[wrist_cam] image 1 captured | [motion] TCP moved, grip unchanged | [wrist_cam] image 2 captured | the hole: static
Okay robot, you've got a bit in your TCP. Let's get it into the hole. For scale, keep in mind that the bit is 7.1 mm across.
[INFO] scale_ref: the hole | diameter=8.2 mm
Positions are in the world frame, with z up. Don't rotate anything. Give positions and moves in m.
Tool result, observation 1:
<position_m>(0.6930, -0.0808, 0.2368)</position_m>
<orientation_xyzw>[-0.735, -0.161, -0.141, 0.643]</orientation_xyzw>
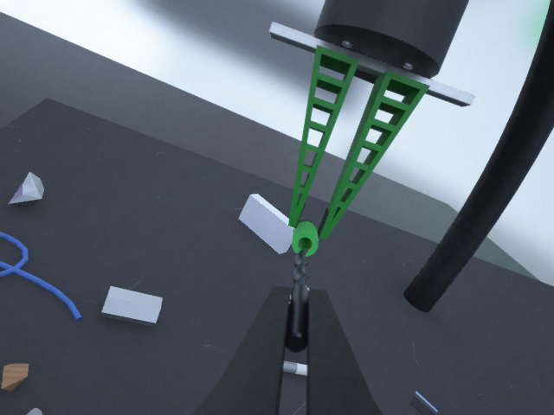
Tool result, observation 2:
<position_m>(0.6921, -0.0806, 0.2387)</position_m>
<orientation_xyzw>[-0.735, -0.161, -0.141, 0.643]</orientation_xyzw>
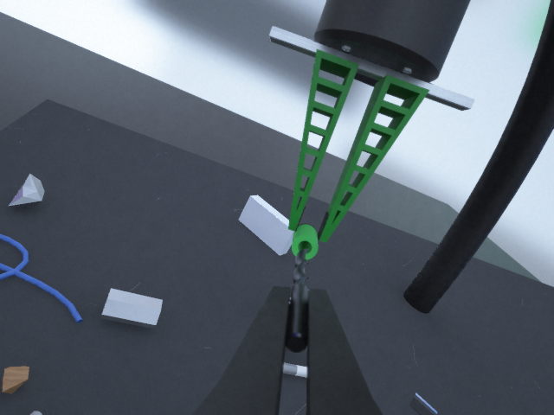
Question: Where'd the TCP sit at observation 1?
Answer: (0.6930, -0.0808, 0.2368)

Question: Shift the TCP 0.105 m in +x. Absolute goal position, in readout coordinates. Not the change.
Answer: (0.7971, -0.0806, 0.2387)
